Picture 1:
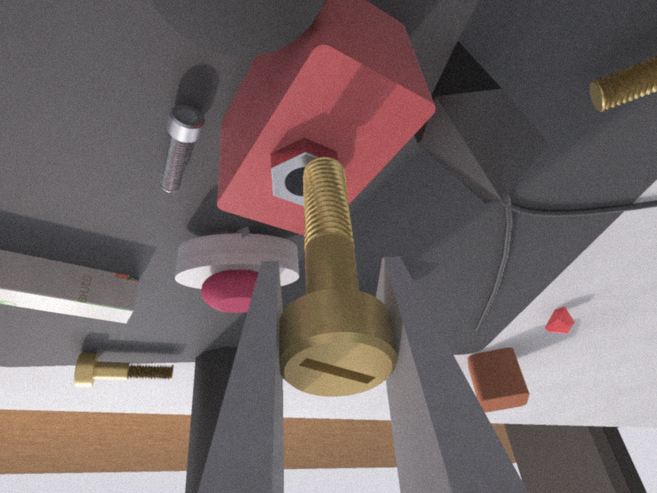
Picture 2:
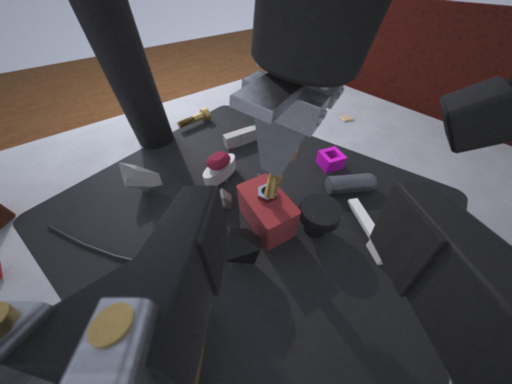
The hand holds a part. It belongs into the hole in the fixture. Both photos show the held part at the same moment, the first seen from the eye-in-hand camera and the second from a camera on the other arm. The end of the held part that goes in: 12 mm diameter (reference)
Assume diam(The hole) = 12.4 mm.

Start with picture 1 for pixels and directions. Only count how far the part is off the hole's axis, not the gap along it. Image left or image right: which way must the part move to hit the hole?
Image left
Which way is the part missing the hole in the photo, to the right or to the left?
It's missing it to the right.
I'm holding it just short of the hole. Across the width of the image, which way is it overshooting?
To the right.
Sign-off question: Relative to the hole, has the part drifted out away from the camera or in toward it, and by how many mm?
In toward the camera, 5.4 mm
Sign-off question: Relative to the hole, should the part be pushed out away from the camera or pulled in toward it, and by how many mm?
Out away from the camera, 5.4 mm
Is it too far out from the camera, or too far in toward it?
Too far in toward the camera, 5.4 mm.
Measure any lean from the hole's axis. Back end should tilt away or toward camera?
away
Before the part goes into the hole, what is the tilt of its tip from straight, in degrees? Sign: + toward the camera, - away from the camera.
-8°
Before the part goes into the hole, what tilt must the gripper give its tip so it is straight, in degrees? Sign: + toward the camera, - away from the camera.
+8°
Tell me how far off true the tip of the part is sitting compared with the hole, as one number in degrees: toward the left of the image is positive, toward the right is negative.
-2°
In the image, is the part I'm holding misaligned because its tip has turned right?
Yes
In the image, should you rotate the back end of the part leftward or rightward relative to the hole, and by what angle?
Rightward, 2°
